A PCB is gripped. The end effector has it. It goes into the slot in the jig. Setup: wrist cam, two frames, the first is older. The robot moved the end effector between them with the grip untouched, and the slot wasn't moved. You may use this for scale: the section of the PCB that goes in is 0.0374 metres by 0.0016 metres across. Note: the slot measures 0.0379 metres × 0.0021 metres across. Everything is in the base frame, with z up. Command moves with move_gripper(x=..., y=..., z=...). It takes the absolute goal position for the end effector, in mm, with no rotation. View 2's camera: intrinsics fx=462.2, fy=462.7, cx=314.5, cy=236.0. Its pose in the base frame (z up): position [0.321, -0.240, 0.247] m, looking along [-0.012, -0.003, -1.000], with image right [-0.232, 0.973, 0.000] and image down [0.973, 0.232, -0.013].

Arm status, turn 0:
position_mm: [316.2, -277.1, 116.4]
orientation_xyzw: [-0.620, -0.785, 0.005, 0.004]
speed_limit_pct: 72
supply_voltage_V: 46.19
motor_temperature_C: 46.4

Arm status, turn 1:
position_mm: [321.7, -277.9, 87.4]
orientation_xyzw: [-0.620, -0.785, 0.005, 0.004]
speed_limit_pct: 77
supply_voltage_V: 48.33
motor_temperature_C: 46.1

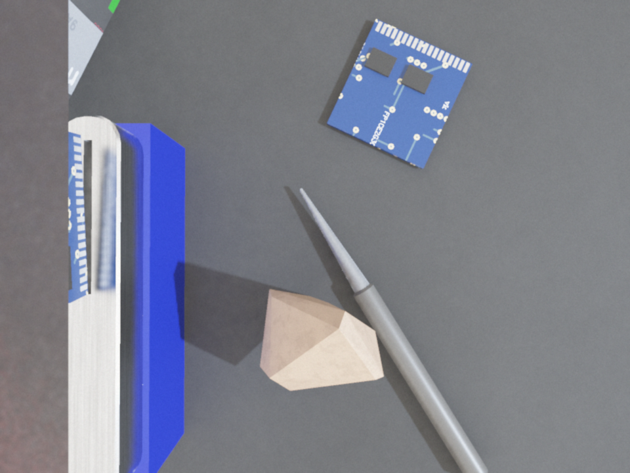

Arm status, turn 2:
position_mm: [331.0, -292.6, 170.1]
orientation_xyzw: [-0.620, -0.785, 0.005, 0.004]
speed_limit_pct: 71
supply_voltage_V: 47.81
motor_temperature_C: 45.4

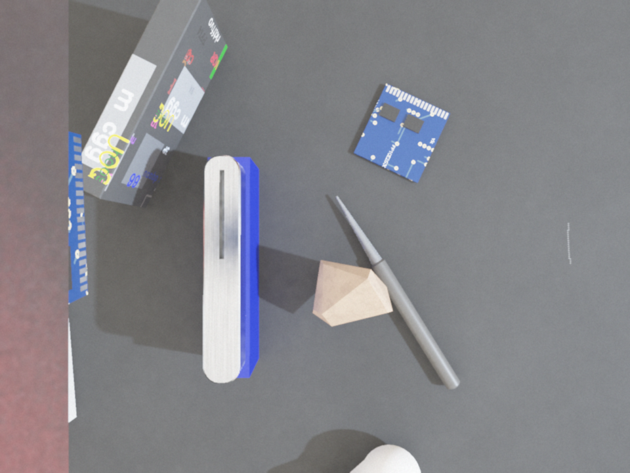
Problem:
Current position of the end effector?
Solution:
[331.0, -292.6, 170.1]
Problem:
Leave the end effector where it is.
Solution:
move_gripper(x=331.0, y=-292.6, z=170.1)
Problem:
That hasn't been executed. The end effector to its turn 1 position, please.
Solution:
move_gripper(x=321.7, y=-277.9, z=87.4)
